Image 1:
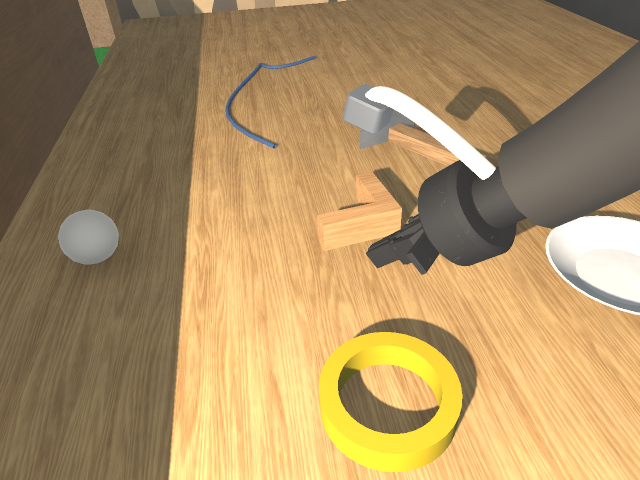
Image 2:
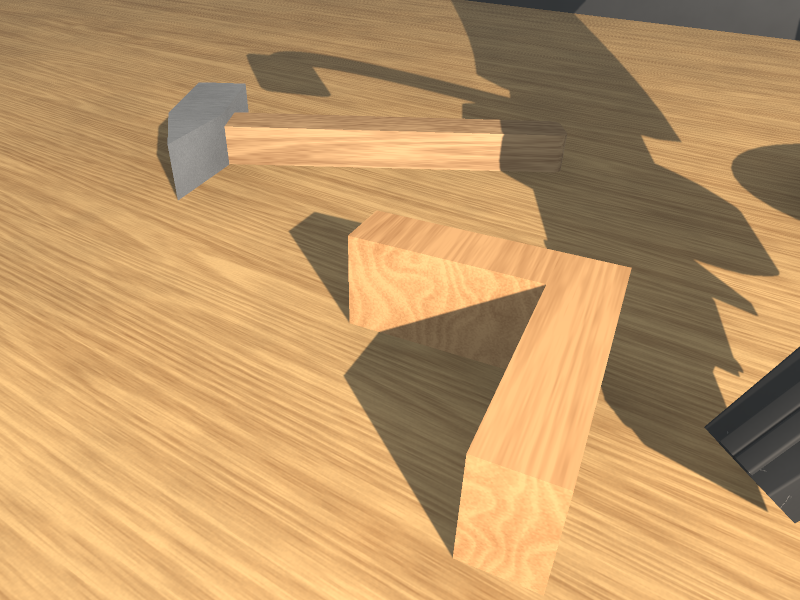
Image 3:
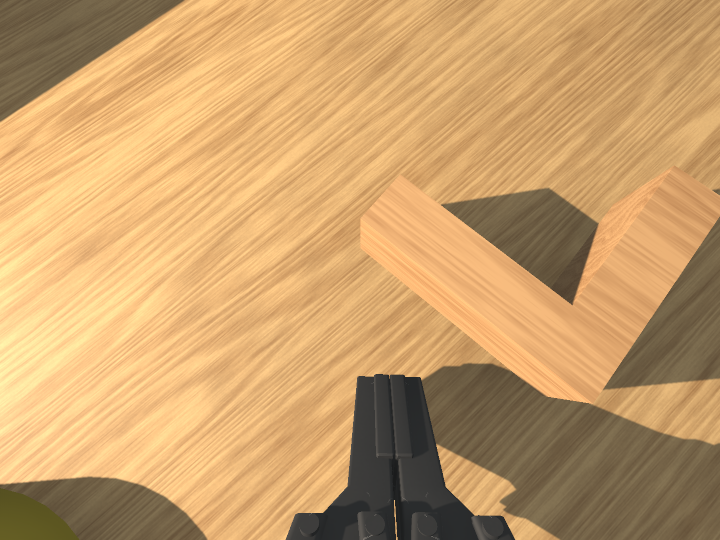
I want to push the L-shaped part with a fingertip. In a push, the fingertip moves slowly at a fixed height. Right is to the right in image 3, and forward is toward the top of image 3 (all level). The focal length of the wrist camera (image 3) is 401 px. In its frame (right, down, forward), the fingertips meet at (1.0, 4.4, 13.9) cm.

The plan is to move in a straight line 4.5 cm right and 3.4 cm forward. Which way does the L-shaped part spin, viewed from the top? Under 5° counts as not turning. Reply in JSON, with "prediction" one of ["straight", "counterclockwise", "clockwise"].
{"prediction": "straight"}
